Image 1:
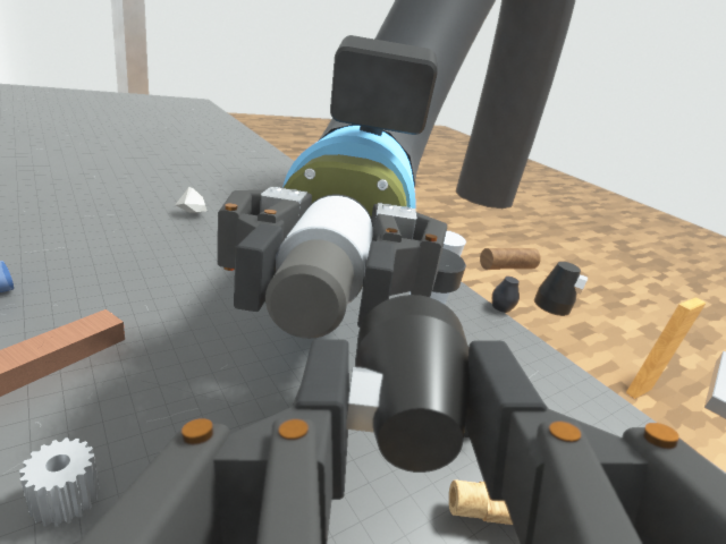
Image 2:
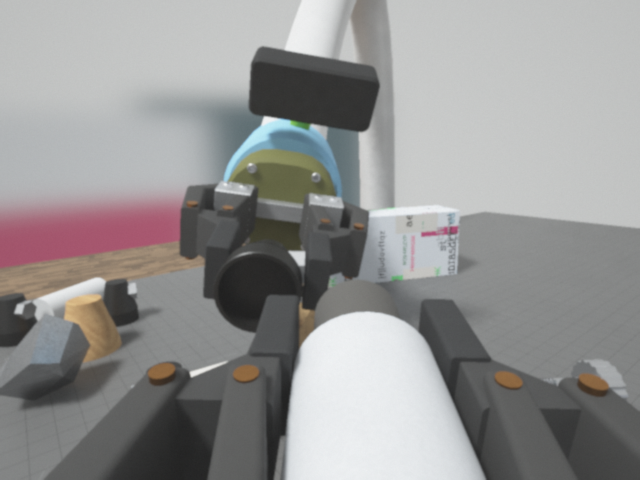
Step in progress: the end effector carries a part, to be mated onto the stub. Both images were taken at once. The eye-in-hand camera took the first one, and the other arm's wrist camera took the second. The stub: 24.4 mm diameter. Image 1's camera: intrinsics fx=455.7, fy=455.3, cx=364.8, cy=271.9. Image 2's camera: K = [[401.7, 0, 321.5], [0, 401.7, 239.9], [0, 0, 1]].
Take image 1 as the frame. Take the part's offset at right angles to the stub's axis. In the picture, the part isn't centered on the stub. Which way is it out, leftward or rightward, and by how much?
Rightward, 31.1 mm
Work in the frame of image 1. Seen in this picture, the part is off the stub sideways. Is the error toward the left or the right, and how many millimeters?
Toward the right, 31.1 mm
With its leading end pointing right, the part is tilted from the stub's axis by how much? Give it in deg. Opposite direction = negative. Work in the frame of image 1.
-2
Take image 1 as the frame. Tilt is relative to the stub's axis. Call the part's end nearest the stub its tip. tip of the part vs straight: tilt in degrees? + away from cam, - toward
-2°
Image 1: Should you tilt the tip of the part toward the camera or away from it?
away
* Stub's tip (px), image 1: (304, 305)
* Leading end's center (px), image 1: (410, 341)
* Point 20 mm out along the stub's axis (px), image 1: (289, 340)
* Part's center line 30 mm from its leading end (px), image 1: (418, 420)
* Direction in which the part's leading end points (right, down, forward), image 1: [0.04, -0.41, 0.91]
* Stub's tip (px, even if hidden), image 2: (355, 314)
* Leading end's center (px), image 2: (257, 294)
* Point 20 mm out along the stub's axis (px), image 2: (351, 286)
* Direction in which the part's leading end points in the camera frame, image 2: [0.02, 0.27, -0.96]
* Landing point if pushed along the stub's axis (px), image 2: (250, 311)
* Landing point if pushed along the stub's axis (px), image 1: (409, 321)
